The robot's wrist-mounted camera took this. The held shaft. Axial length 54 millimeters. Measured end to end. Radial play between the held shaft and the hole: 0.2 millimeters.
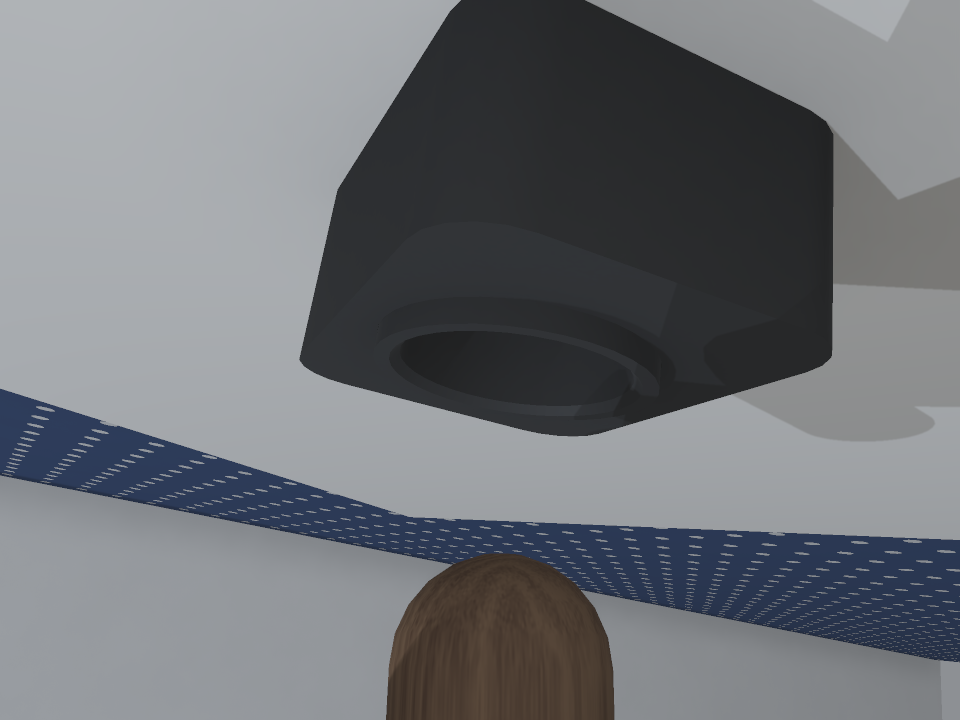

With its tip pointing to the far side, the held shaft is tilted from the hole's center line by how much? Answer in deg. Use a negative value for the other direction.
0

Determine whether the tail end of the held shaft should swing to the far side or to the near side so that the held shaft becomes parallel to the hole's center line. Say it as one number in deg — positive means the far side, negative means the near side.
0

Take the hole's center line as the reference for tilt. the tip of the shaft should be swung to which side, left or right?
right

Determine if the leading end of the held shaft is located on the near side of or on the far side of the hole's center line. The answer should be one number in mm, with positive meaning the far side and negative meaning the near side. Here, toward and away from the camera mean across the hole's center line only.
17.2

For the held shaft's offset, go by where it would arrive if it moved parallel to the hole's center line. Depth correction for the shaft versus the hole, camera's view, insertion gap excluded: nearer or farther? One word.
nearer

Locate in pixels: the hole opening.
(514, 379)

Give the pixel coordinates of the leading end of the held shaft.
(502, 555)

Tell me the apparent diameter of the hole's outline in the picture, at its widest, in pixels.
236 px

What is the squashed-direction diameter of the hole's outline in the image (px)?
73 px

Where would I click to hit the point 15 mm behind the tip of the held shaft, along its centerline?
(500, 665)

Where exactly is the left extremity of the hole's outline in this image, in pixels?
(398, 363)

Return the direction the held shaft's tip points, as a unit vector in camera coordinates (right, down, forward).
[0.02, -0.95, 0.33]

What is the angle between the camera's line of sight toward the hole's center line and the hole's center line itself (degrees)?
72°

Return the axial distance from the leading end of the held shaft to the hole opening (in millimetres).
21.5 mm

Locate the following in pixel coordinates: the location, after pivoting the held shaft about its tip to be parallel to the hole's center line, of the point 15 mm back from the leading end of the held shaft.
(488, 664)

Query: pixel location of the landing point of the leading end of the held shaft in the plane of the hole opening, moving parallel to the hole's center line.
(520, 414)
